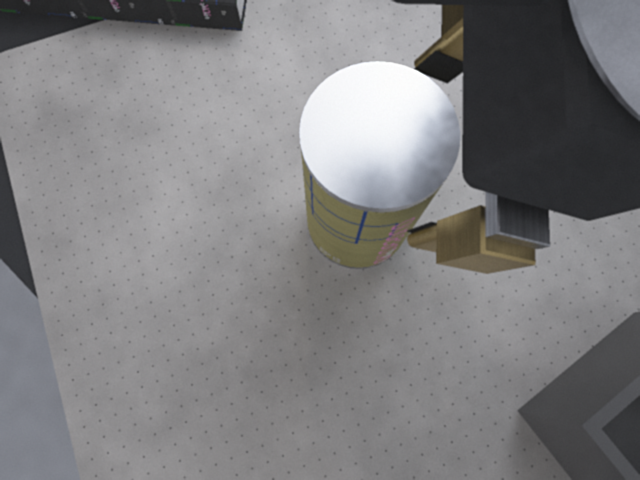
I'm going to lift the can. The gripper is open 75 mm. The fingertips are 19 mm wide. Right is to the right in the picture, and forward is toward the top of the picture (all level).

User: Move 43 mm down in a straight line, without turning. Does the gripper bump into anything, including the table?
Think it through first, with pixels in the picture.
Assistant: Path of the gripper's tip: [428, 152] to [410, 187]
Height above the table: 108 mm to 65 mm
After 32 mm, the body of the gripper hits the can at [459, 132].
Answer: Yes
